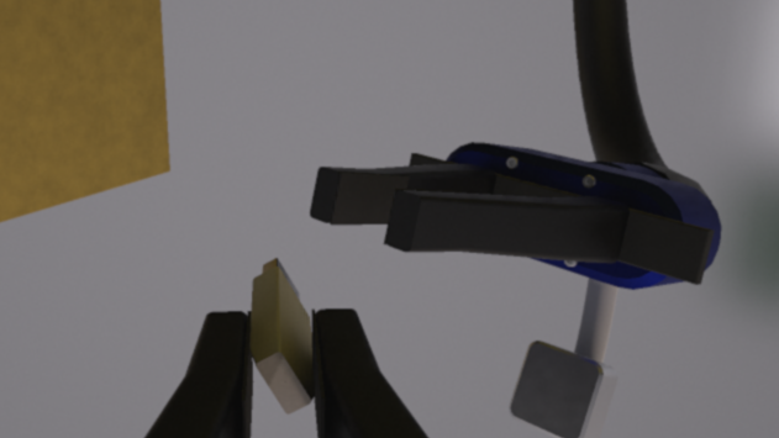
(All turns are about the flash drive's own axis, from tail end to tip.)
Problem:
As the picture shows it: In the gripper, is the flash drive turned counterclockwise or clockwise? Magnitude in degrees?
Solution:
counterclockwise, 28.5°
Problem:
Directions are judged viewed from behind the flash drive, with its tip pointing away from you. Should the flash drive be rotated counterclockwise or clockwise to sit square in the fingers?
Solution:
clockwise
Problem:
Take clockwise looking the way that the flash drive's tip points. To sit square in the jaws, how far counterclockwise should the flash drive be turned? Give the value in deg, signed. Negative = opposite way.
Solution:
-28.5
